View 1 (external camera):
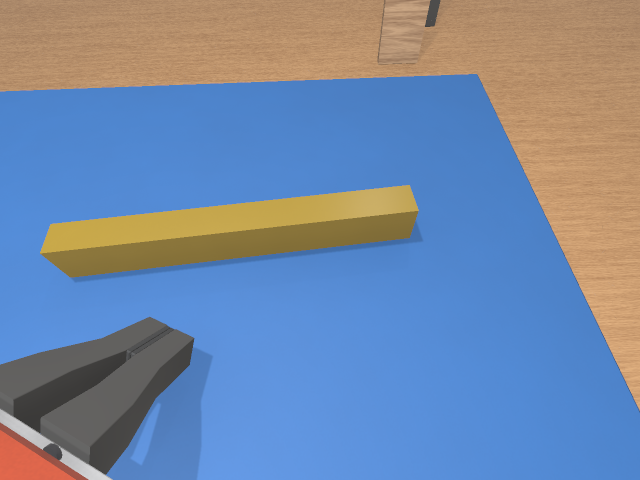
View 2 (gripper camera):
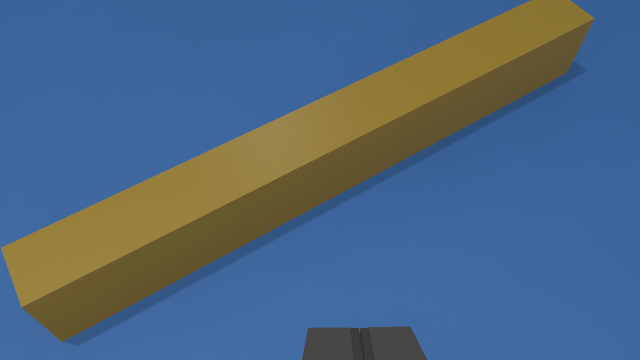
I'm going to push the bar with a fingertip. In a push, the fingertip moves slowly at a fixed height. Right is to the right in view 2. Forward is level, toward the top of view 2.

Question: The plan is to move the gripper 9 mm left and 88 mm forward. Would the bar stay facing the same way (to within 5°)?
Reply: No

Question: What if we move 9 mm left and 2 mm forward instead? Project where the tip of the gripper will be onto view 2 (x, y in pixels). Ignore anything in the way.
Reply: (320, 347)

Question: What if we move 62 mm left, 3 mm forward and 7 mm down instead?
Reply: (103, 352)

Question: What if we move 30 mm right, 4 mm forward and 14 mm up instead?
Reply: (502, 317)

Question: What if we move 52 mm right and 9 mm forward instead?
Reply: (574, 315)
